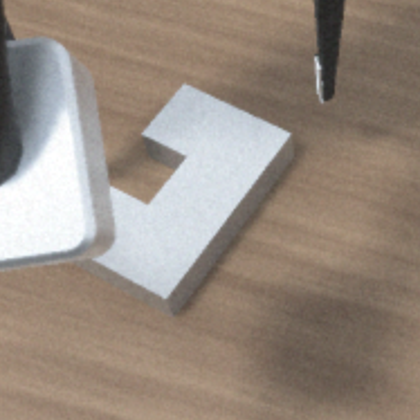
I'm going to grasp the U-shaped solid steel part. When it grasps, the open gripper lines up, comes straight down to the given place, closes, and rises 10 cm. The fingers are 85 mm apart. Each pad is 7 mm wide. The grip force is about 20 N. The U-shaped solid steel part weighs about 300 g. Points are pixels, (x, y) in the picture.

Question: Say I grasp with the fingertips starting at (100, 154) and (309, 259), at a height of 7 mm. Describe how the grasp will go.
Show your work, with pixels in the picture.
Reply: Way in: clear.
The fingers overlap it by 6 mm from their tips.
Width at the pads: 25 mm
Once gripped, the pads press on it head-on.
Weight: about 300 g
Center of mass: (183, 197), 8 mm horizontally from the middle of where it's gripped
The pads can hold that.
Answer: It's held firmly, and lifts cleanly.
